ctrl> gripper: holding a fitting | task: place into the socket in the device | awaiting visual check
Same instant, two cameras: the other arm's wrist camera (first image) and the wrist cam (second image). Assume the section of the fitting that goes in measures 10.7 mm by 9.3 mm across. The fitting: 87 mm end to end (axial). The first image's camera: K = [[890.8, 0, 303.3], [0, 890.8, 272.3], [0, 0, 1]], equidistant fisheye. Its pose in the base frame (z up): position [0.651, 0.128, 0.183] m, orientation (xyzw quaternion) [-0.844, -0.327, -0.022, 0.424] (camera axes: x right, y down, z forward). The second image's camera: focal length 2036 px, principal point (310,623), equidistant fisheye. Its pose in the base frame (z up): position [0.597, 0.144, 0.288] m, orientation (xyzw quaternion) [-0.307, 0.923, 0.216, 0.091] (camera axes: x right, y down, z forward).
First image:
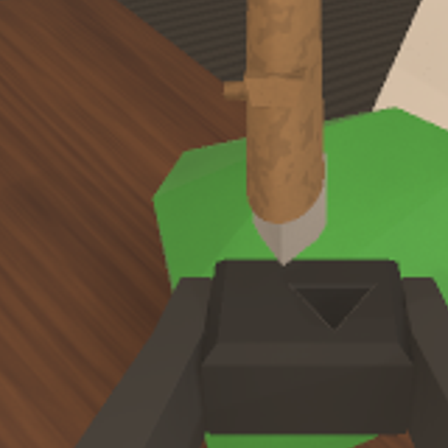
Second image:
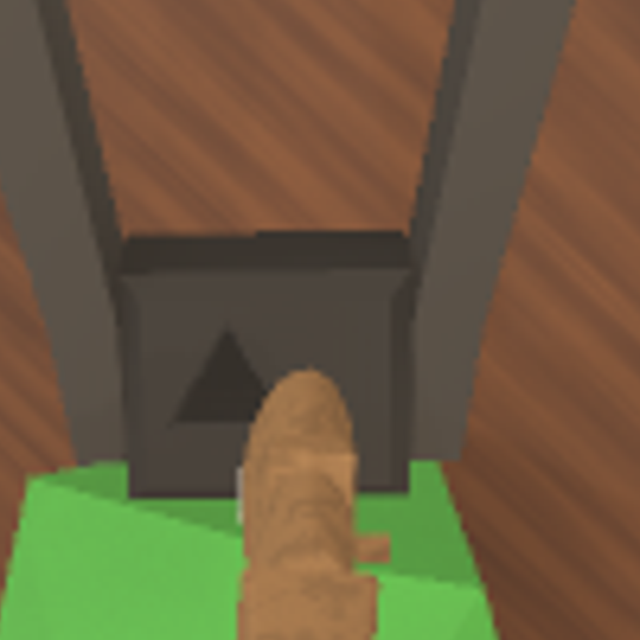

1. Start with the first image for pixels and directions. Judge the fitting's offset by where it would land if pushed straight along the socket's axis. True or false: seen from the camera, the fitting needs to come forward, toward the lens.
True

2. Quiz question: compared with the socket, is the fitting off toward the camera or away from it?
Away from it

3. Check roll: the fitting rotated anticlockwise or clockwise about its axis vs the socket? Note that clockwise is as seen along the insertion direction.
Clockwise

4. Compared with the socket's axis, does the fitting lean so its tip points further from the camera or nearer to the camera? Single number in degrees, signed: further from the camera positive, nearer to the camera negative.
0
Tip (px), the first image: (286,246)
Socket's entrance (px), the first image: (333,299)
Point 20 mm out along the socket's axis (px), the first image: (335,182)
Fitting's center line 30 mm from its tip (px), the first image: (284,51)
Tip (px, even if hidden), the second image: (296,436)
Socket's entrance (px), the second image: (229,393)
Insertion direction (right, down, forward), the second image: [-0.02, -0.46, 0.89]
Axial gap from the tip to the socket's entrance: 9 mm
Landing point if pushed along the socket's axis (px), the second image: (295,405)
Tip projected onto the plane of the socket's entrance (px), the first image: (287,293)

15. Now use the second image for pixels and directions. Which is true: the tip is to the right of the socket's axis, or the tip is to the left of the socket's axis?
Right
